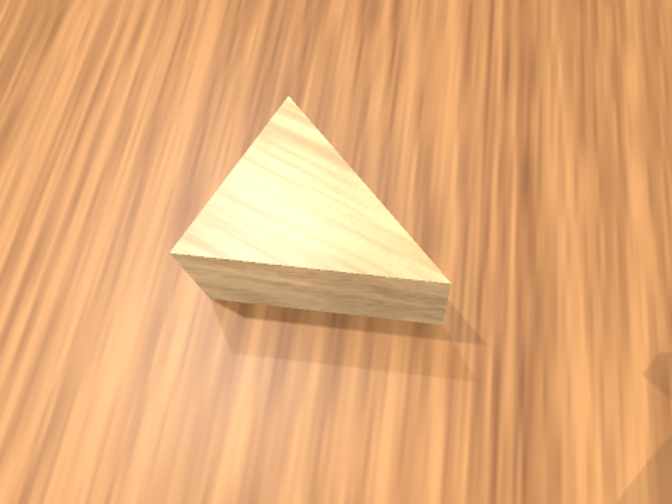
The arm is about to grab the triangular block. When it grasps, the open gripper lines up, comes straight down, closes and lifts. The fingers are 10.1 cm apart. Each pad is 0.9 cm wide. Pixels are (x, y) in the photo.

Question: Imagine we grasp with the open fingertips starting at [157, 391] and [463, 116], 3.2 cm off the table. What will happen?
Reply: It's held firmly, and lifts cleanly.
